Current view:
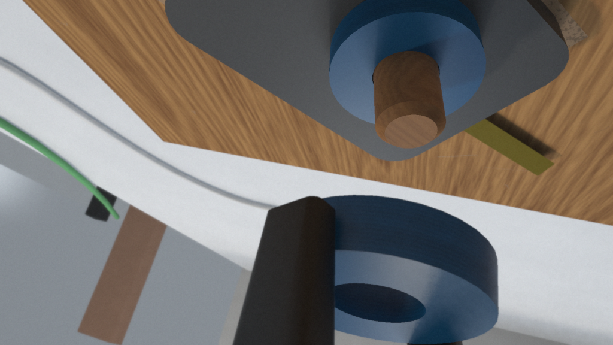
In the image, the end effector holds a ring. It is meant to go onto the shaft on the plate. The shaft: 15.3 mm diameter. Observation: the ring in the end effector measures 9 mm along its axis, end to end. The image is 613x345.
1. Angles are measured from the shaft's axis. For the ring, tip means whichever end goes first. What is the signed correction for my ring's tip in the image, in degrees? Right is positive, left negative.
-9°
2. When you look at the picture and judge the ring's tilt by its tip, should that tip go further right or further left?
The tip should go further left.
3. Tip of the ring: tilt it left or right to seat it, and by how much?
Left by 9°
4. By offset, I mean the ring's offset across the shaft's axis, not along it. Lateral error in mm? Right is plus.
-7.0 mm
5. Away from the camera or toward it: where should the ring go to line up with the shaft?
Away from it
